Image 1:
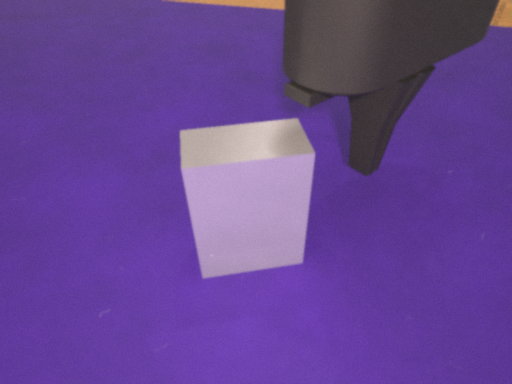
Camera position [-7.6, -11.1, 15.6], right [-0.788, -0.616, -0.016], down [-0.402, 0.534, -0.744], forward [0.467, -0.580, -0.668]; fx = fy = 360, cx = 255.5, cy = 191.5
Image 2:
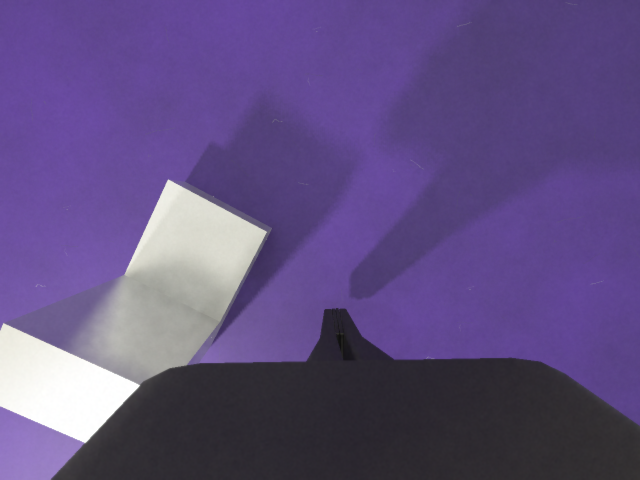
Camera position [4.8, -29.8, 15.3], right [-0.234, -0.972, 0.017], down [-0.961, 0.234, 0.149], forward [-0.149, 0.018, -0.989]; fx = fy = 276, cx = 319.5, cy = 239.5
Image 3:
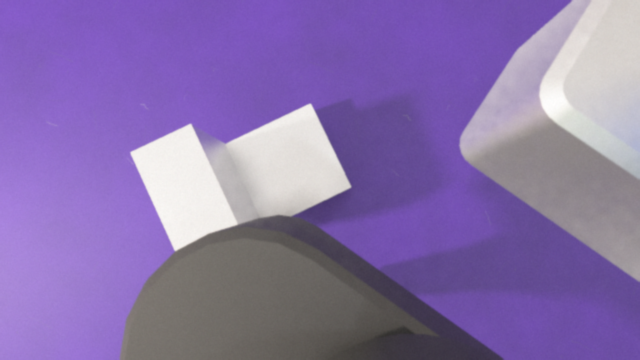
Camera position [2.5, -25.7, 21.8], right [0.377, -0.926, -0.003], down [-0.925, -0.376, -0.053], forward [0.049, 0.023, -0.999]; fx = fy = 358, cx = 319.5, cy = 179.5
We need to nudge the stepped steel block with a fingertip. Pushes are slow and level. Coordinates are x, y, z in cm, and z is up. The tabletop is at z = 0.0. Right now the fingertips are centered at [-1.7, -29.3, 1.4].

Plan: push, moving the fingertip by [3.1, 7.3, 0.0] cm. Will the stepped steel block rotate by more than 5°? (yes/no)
no

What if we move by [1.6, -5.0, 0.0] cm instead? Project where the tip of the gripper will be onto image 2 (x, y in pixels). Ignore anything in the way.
[421, 272]

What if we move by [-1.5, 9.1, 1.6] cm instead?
[165, 404]

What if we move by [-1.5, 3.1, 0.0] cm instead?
[286, 358]
